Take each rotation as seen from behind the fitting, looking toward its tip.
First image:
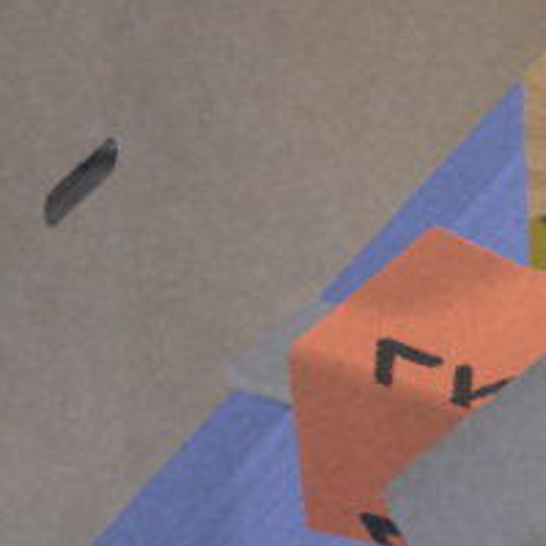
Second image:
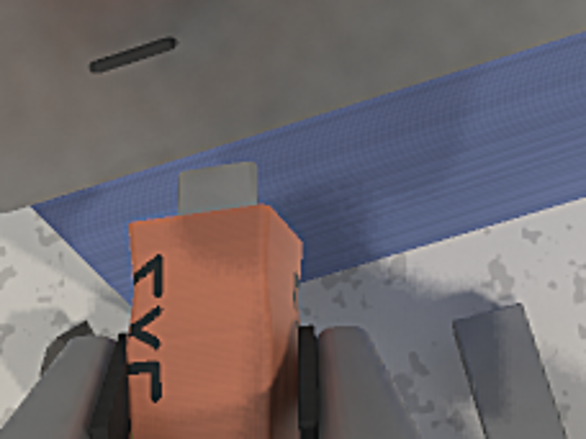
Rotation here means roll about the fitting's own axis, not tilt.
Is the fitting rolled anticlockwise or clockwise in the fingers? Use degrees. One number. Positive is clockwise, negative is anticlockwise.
-14.3

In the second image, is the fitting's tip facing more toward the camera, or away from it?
Away
